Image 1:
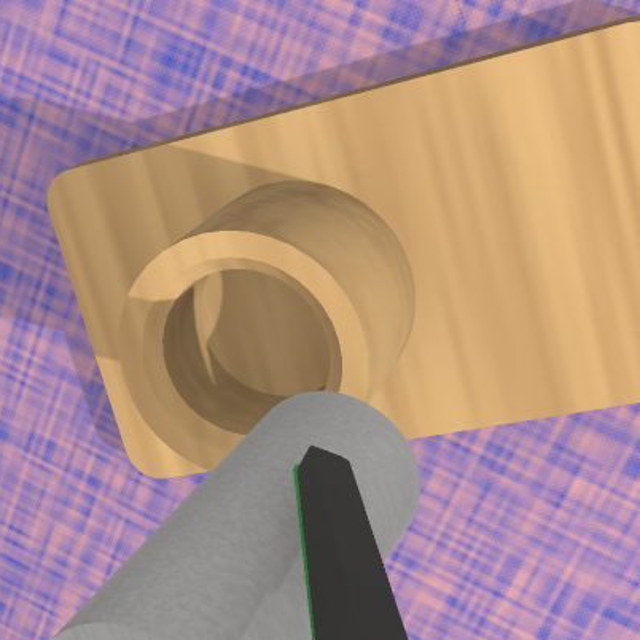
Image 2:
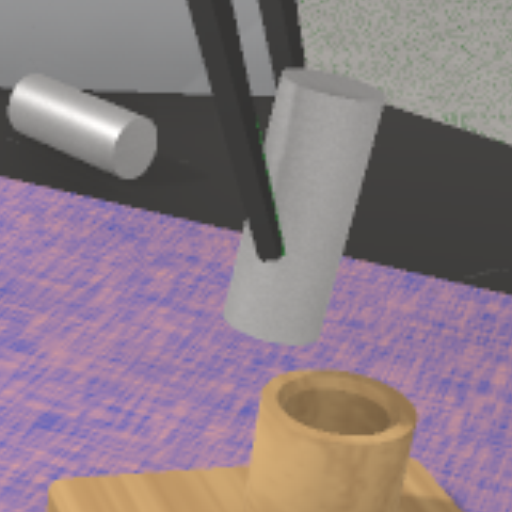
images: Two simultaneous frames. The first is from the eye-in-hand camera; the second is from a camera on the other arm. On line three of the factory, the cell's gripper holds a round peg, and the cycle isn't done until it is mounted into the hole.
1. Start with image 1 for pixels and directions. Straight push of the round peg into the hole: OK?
Not yet. Swing the round peg's back end 5.9° to the right and 4.1° toward the top of the picture, pivoting on its leading end. Move the round peg 16 mm to the left and 7 mm toward the top of the picture. Then guide it straight in.
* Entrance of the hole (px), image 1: (240, 358)
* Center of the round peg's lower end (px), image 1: (334, 473)
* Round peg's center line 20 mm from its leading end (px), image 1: (266, 558)
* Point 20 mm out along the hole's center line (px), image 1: (185, 416)
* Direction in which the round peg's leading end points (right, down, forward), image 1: [0.43, -0.39, 0.82]
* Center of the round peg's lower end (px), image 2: (271, 324)
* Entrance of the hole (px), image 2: (338, 404)
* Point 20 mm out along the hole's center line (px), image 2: (355, 316)
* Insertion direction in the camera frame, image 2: [-0.09, 0.84, 0.54]
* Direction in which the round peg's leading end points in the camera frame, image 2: [-0.20, 0.86, 0.47]
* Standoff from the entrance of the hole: 13 mm
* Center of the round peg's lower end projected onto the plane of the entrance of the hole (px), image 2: (262, 381)
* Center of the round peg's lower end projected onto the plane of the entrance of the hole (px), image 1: (361, 431)

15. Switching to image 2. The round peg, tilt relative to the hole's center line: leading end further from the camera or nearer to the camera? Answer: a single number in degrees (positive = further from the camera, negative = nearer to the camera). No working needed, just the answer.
-4.9

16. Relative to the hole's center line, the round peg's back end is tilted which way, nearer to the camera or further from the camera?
Further
